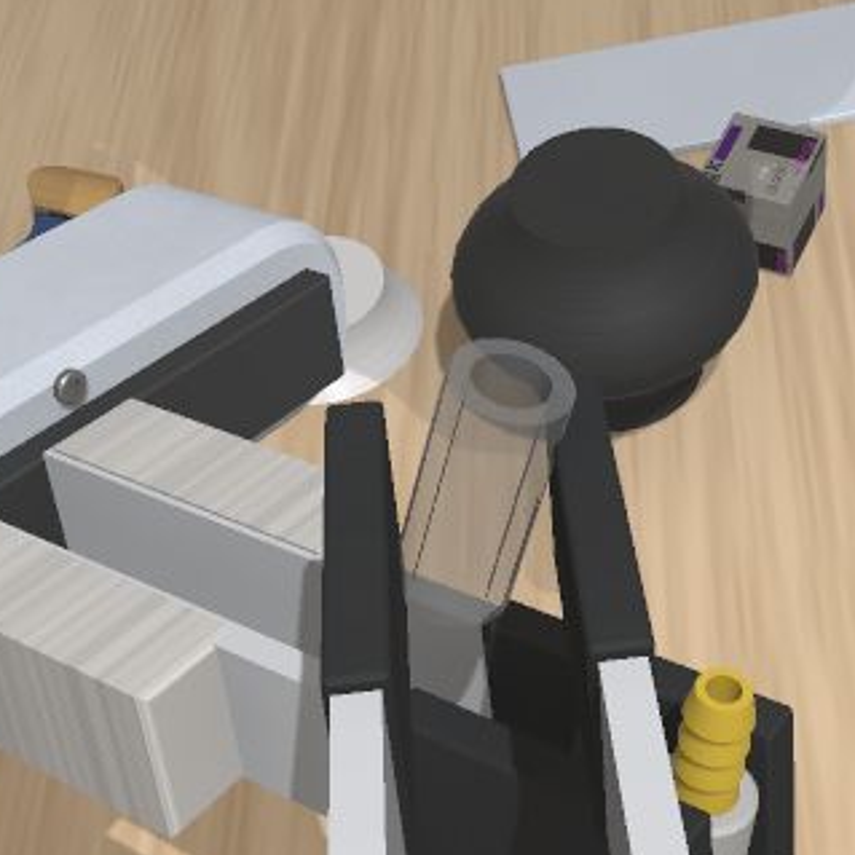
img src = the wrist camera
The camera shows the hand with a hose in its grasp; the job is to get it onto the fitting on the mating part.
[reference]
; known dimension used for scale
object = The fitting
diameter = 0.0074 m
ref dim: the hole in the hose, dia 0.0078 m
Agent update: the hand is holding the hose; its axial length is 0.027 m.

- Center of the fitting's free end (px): (724, 689)
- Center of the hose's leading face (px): (450, 583)
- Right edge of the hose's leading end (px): (509, 598)
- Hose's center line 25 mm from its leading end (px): (506, 398)
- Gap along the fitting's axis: 1.3 mm
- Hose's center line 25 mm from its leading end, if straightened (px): (464, 387)
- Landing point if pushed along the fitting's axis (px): (450, 593)

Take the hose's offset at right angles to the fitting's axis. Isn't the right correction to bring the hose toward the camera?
Yes

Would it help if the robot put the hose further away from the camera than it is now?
No

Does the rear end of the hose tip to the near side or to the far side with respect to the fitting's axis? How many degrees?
Near side, 1°

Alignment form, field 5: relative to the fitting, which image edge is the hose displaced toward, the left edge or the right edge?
Left edge

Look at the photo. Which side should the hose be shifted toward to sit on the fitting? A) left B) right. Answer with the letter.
B

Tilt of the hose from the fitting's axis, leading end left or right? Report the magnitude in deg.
Left, 9°

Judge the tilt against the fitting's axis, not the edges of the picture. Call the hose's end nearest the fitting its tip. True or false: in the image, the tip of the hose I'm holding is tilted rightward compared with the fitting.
False
